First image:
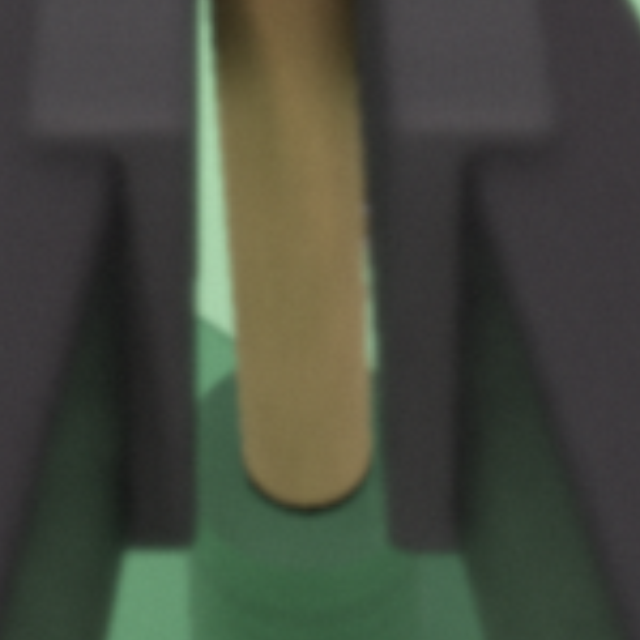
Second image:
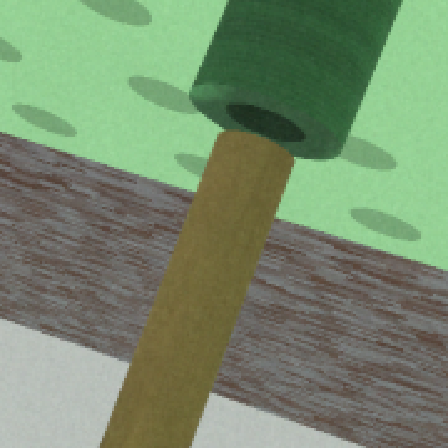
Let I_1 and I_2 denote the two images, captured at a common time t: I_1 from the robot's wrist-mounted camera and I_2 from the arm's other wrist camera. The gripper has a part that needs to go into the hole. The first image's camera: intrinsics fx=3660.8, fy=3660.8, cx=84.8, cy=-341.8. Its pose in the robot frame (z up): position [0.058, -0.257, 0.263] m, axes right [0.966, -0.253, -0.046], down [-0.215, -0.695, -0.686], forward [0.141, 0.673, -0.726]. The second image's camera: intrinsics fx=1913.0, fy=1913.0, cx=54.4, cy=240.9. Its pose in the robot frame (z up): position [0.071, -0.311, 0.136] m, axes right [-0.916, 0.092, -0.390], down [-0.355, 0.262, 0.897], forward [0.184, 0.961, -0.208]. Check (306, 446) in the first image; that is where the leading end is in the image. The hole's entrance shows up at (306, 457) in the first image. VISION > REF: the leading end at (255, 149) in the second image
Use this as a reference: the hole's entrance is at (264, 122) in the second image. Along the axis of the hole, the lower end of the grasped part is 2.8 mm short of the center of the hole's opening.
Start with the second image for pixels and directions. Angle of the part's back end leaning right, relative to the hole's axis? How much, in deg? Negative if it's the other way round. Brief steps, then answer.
Leading end at (255, 149)
20 mm back along its center line: (174, 367)
If it were straight, that would be at (165, 366)
The difference has a component of 8.3 px right
At about 12.31 px/mm, that's 8.3 / 12.31 = 0.7 mm
Its back end leans asin(0.7 / 20) = 2° that way, so its leading end points left
=> 2
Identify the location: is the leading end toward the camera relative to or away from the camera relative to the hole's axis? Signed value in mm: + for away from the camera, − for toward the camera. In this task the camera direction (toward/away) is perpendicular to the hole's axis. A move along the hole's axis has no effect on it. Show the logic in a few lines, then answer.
The second image: leading end at (255, 149), hole at (264, 122)
The first image: leading end at (306, 446), hole at (306, 457)
Let g be the gap along the axis, d the offset away from the second image's camera, and s the offset to the right in the second image
s ≈ 0.1 mm
In the second image it looks 2.4 mm out along the axis: 0.95 g + 0.3 d = 2.4
In the first image it looks 0.6 mm out along the axis: 0.51 g + 0.84 d - 0.16 s = 0.6
Solving: g = 2.8 mm, d = -1.0 mm
=> -1.0
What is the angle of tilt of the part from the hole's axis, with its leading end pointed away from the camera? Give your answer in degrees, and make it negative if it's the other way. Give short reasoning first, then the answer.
If it were straight, the part would be seen about 73° from end-on
It's seen about 71° from end-on
Its back end leans 73 - 71 = 2° toward the camera, so its leading end points away from the camera
=> 2
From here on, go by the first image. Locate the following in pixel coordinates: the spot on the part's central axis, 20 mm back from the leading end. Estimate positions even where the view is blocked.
(296, 252)
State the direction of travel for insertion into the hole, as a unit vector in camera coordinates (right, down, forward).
[0.05, 0.69, 0.73]
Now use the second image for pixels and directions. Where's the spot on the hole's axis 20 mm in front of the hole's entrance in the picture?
(176, 337)
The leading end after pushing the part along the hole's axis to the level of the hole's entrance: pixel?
(267, 120)
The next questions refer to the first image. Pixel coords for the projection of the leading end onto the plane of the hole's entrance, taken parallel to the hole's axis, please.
(307, 473)
